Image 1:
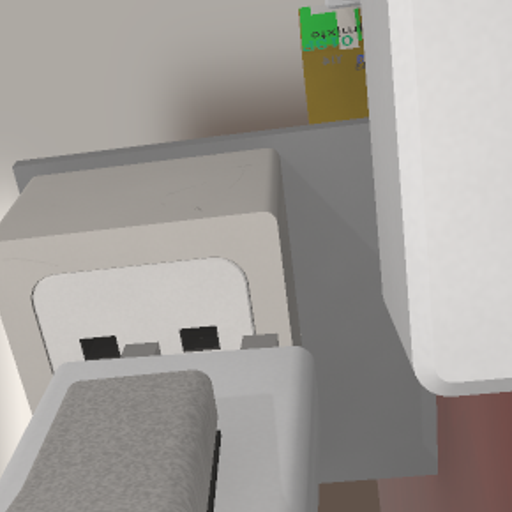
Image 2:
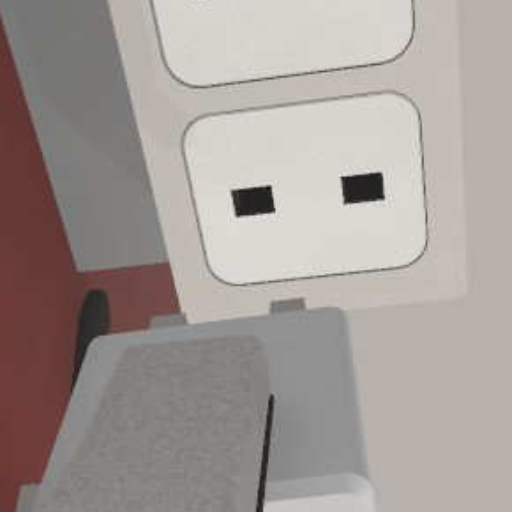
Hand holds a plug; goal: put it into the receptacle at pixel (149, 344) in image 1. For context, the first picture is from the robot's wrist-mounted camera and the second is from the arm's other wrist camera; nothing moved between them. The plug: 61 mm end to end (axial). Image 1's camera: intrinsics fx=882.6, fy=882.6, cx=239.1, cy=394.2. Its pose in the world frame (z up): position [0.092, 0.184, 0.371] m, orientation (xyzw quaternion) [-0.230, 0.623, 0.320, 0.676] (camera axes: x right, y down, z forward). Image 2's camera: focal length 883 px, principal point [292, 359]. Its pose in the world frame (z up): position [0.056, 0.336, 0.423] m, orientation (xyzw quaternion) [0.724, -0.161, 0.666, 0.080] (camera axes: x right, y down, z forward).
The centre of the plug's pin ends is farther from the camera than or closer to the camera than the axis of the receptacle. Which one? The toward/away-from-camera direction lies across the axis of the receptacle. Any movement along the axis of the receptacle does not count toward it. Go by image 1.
closer
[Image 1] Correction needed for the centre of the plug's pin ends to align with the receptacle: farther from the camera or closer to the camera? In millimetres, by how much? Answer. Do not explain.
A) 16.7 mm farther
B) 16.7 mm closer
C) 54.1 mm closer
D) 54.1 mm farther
A
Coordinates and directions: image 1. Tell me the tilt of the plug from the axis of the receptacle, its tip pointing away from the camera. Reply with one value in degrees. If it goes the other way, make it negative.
-1
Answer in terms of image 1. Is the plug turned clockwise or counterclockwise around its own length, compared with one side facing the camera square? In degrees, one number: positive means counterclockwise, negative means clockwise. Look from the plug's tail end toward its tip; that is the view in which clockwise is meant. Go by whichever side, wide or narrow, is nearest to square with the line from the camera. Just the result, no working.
22
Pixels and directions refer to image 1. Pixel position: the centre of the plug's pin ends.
[202, 346]
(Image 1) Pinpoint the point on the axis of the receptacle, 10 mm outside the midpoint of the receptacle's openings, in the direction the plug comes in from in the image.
[143, 368]
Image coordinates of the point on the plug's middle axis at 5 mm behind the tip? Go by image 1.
[198, 361]
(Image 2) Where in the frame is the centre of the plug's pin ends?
[229, 315]
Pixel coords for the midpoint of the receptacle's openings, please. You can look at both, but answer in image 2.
[307, 194]
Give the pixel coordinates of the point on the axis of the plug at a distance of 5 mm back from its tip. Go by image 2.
[228, 329]
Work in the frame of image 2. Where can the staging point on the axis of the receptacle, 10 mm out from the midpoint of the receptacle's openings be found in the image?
[306, 215]
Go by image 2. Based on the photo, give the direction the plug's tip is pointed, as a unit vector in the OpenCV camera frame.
[-0.01, -0.54, 0.84]
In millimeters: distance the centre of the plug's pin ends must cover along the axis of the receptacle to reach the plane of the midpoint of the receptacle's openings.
24.4 mm
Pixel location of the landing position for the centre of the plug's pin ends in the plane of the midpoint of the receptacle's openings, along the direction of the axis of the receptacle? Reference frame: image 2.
[240, 256]
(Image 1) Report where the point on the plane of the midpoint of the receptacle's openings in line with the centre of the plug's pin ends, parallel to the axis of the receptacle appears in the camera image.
[212, 287]
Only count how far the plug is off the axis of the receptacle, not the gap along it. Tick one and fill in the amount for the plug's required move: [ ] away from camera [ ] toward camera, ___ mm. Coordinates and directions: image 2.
Toward camera, 15.4 mm
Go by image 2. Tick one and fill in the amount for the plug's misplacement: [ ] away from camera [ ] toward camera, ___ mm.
Away from camera, 15.4 mm
